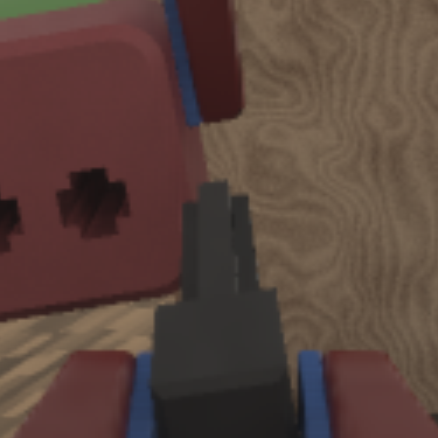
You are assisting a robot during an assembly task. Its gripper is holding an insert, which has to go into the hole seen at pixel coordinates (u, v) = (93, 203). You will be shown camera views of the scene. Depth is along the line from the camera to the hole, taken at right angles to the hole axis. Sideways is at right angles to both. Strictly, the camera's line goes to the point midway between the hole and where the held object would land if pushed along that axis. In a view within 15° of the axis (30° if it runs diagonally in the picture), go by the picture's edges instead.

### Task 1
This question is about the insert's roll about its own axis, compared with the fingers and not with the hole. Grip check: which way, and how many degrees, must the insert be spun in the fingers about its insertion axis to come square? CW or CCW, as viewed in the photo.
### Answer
CW 8°
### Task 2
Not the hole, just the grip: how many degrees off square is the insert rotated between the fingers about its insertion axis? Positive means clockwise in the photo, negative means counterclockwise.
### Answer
-8°
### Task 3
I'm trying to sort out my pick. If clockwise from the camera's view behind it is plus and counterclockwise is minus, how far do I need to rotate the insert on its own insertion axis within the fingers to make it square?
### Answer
8°
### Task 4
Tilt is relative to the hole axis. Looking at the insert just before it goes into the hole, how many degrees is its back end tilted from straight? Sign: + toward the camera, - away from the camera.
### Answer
+2°
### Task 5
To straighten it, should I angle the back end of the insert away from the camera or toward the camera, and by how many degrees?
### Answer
Away from the camera, 2 degrees
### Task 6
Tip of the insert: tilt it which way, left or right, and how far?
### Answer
4° to the right
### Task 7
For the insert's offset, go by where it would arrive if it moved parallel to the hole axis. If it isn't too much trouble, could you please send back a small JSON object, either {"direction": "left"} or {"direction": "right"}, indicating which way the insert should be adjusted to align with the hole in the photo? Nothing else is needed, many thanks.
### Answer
{"direction": "left"}
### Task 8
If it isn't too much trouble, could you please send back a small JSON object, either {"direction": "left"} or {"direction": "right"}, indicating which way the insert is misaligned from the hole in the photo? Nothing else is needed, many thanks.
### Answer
{"direction": "right"}
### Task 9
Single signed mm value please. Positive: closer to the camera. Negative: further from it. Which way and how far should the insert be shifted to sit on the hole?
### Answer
-7.5
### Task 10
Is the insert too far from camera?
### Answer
No
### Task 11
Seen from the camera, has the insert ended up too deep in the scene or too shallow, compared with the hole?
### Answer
Too shallow
